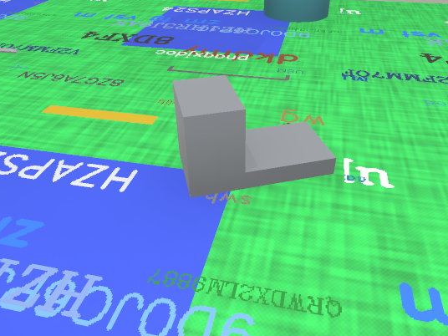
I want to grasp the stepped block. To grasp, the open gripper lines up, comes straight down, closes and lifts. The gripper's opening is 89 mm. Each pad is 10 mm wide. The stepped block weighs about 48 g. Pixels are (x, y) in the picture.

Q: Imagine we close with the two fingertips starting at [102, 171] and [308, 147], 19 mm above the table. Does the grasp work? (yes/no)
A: yes
